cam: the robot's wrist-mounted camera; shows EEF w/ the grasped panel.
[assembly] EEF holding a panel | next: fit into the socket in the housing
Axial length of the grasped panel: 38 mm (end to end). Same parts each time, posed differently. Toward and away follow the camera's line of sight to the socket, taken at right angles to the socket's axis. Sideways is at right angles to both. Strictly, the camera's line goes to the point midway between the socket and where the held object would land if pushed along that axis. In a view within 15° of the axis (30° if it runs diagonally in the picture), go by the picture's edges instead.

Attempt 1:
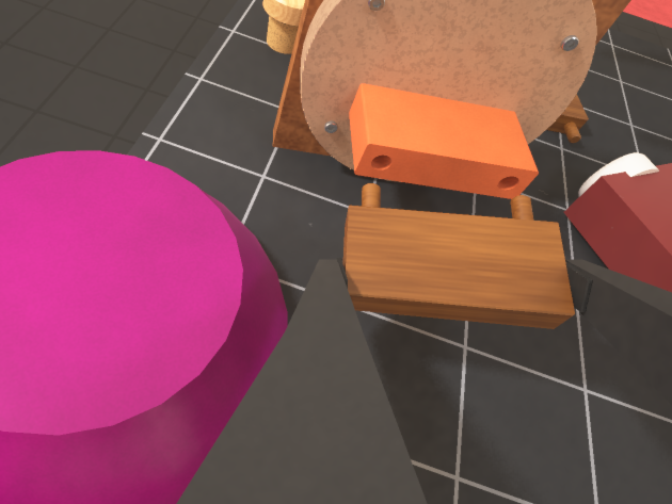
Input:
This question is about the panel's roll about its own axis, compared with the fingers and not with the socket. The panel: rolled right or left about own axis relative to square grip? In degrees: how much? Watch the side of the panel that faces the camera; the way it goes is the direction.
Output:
0°
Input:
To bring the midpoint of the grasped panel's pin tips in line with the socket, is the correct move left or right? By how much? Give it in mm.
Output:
right, 2 mm
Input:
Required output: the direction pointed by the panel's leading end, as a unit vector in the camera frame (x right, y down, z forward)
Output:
[0.10, -0.88, 0.47]
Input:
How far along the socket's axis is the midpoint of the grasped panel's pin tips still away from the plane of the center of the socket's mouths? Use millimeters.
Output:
13 mm

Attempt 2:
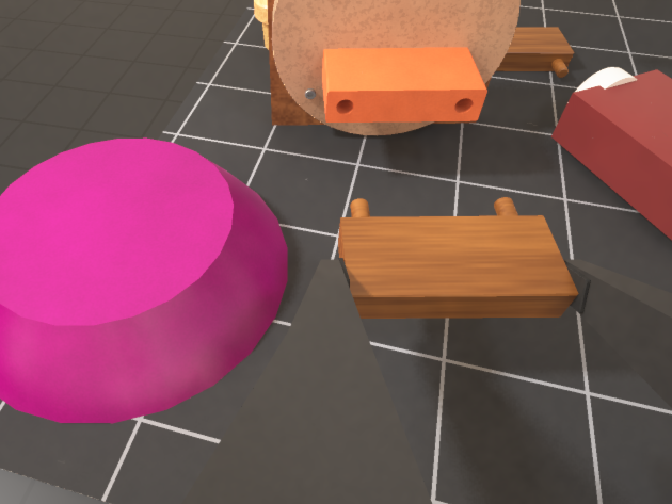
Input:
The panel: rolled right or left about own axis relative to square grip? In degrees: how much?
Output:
left, 1°
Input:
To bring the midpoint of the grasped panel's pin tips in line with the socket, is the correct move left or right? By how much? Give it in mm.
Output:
0 mm
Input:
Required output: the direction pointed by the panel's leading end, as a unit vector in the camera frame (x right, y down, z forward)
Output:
[0.00, -0.77, 0.64]
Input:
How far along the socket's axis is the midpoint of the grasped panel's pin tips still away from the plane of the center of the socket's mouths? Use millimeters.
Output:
50 mm

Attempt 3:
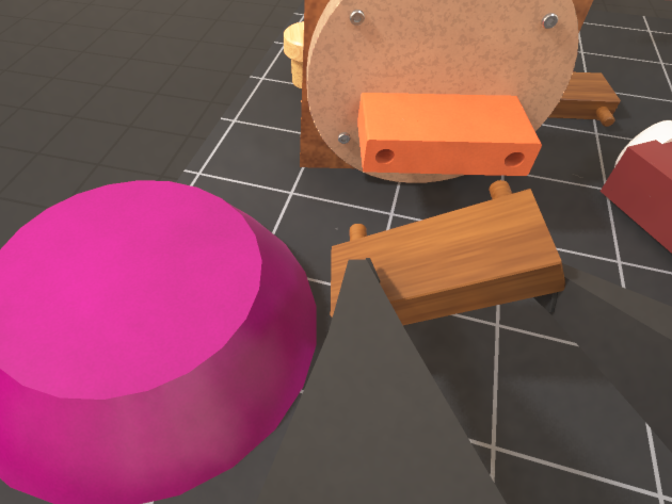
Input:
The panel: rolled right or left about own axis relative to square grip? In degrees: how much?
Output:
left, 27°
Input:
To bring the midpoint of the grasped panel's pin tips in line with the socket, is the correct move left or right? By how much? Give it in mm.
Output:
right, 11 mm
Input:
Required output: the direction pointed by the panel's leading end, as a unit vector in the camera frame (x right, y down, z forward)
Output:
[0.08, -0.70, 0.71]
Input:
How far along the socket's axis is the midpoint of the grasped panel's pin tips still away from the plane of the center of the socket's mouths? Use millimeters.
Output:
24 mm

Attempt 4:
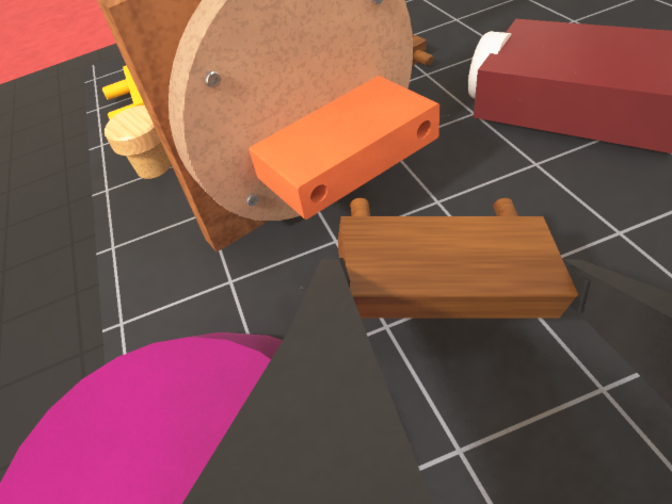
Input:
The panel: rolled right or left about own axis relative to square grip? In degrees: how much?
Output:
0°
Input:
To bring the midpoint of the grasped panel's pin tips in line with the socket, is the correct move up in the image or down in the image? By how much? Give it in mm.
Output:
up, 1 mm
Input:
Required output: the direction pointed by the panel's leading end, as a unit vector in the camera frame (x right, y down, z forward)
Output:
[0.00, -0.77, 0.64]
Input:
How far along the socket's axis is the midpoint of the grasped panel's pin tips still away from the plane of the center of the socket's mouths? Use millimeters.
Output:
21 mm

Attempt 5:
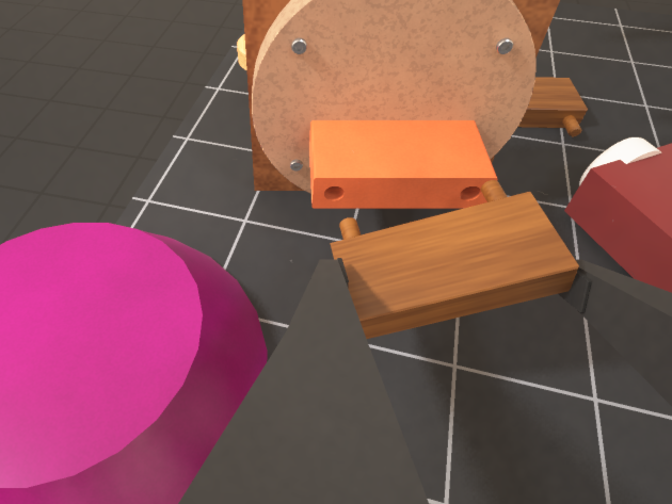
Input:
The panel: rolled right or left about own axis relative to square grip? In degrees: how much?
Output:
left, 14°
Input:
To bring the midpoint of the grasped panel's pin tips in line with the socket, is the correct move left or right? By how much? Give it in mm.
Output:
left, 4 mm
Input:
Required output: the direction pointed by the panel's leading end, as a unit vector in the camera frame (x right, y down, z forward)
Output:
[-0.13, -0.75, 0.64]
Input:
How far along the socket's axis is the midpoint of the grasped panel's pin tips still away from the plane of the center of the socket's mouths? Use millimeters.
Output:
8 mm

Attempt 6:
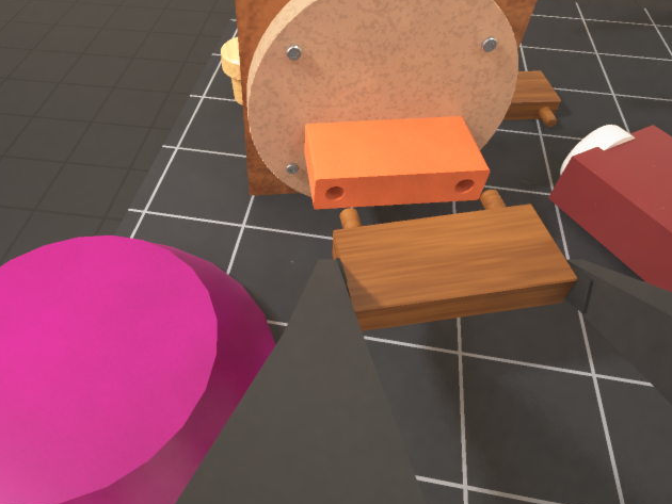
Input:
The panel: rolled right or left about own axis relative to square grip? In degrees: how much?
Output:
left, 3°
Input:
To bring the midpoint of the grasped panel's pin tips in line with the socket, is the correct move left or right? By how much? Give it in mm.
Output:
left, 4 mm
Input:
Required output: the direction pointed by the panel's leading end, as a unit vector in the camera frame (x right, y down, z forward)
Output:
[-0.13, -0.76, 0.64]
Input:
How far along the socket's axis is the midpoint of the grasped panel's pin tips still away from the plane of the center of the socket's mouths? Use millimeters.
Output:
13 mm

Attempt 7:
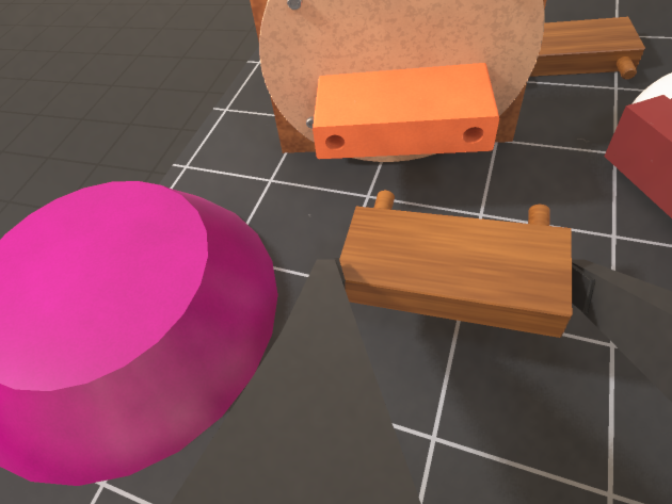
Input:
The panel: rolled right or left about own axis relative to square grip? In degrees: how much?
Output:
left, 12°
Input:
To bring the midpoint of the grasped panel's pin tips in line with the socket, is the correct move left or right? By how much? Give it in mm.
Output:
left, 15 mm
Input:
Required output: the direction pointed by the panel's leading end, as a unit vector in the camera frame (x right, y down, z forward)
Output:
[0.31, -0.78, 0.55]
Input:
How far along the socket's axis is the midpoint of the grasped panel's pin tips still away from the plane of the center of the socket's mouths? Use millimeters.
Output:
23 mm

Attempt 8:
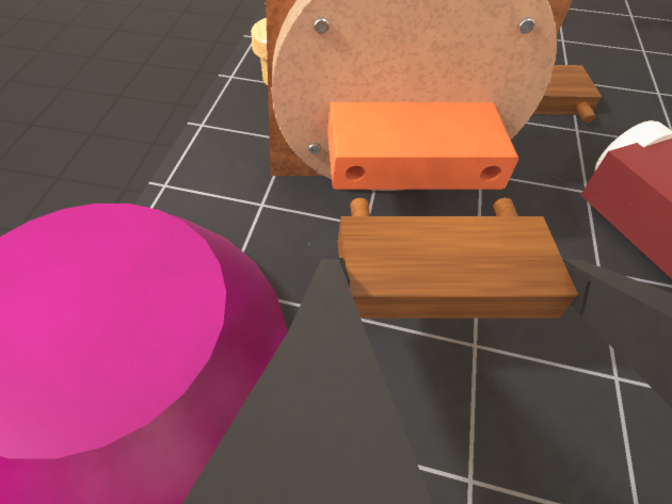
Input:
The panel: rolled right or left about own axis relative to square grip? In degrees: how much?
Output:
0°
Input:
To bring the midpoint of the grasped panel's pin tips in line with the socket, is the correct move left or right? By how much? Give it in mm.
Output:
0 mm
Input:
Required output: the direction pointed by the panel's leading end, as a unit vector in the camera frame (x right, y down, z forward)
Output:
[0.00, -0.77, 0.64]
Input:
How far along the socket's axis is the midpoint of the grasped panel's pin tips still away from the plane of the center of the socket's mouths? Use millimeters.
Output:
13 mm
